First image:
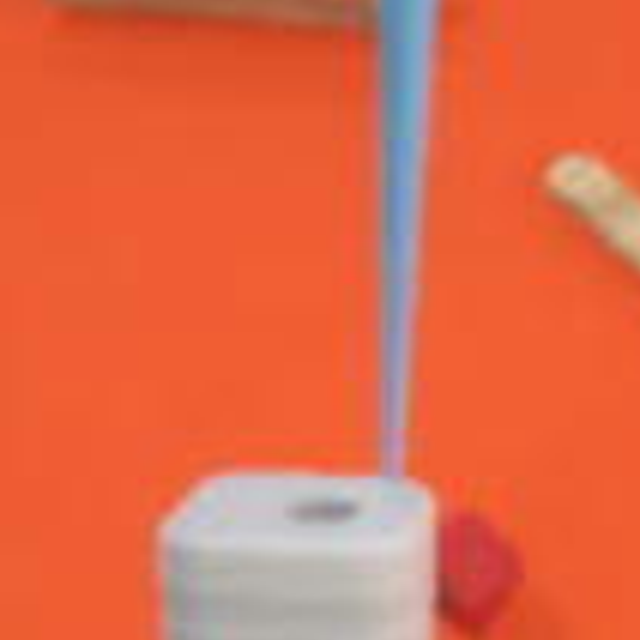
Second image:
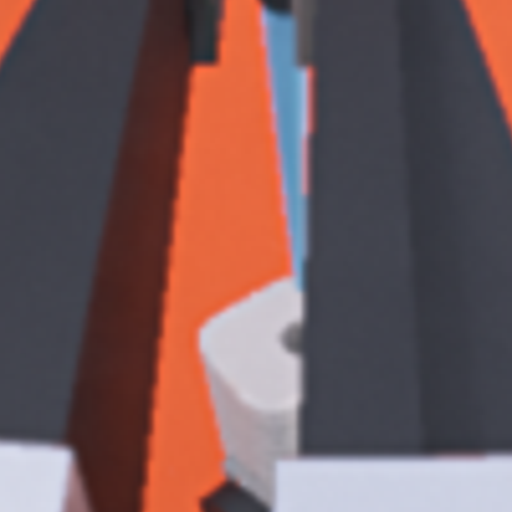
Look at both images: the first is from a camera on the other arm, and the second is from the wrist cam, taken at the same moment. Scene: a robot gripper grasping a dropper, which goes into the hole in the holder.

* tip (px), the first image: (391, 482)
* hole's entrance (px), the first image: (320, 510)
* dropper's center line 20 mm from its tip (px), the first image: (400, 219)
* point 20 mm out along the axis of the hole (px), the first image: (318, 234)
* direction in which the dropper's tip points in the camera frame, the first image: [-0.04, 0.90, 0.44]
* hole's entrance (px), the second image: (303, 338)
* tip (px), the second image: (299, 288)
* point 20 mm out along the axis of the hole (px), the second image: (290, 239)
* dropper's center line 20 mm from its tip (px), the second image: (293, 188)
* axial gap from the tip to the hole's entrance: 0.4 mm
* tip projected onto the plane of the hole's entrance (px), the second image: (299, 290)
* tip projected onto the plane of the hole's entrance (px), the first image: (391, 488)
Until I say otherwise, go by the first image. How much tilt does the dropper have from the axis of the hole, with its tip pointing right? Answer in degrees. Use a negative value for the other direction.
-1
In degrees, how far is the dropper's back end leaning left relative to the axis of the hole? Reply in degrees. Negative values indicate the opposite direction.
-1
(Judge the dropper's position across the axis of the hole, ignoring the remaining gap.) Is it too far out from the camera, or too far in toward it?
Too far out from the camera, 5.9 mm.
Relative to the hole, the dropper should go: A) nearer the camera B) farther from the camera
A
